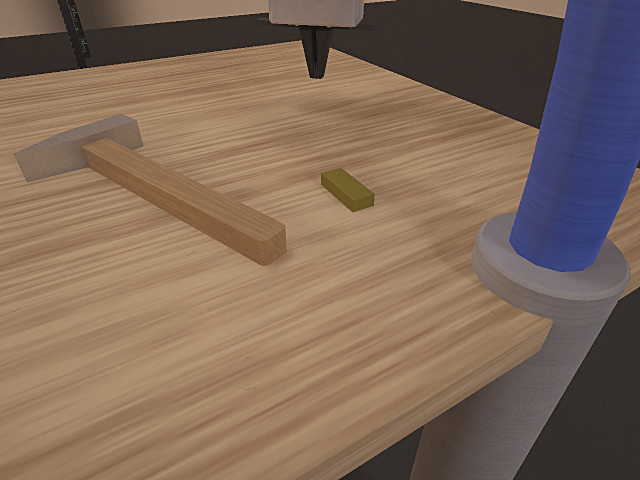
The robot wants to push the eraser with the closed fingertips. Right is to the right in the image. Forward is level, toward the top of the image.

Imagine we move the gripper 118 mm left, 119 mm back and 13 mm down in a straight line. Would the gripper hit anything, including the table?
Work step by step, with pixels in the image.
Path of the gripper's tip: (317, 77) to (194, 127)
Height above the table: 39 mm to 25 mm
Nothing is in the way.
Answer: No
